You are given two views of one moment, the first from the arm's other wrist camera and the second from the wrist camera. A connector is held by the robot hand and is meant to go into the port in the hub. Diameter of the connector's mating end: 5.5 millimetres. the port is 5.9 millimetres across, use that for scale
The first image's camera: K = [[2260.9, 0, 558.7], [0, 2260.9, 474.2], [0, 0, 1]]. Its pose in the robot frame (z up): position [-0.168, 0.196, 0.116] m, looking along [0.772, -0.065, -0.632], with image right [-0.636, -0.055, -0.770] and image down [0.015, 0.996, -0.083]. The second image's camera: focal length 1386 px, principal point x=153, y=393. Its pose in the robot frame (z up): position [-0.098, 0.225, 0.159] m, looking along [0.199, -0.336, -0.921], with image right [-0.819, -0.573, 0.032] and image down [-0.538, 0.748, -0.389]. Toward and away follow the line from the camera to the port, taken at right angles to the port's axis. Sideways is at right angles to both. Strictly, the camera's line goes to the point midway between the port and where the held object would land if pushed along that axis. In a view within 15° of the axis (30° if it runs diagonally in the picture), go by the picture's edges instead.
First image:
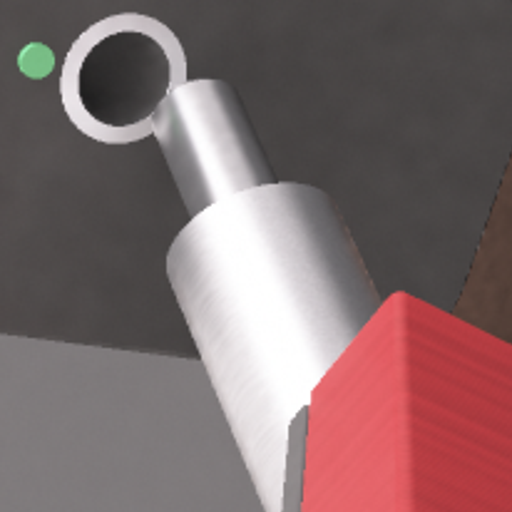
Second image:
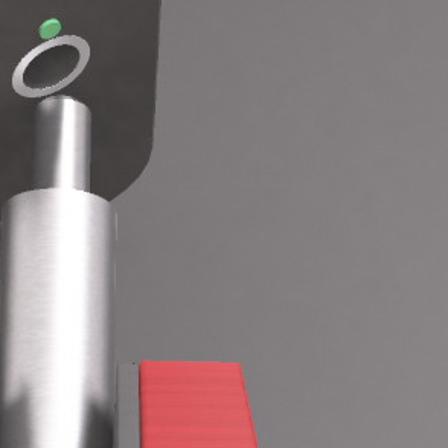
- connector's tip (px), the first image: x=191, y=101
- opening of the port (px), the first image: x=124, y=79
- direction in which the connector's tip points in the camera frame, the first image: [-0.39, -0.81, 0.43]
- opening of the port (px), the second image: x=51, y=66
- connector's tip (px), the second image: x=61, y=105
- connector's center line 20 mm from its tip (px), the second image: x=56, y=305
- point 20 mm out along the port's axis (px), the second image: x=152, y=238
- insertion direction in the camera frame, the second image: [-0.46, -0.82, 0.33]
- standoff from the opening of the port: 2 mm
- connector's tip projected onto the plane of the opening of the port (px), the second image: x=52, y=90
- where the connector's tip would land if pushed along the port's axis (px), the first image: x=177, y=90
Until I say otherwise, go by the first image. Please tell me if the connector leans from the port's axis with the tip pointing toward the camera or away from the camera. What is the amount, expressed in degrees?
toward, 17°
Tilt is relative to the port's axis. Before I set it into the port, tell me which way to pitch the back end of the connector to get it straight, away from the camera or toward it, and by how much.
Toward the camera by 17°
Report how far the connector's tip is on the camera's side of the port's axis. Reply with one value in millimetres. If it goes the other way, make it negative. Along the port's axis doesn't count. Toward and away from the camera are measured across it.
-3
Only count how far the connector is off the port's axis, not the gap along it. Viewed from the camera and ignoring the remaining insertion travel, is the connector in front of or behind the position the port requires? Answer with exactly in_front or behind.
behind
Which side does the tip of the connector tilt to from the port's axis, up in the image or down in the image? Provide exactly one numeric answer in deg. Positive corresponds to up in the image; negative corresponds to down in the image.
23
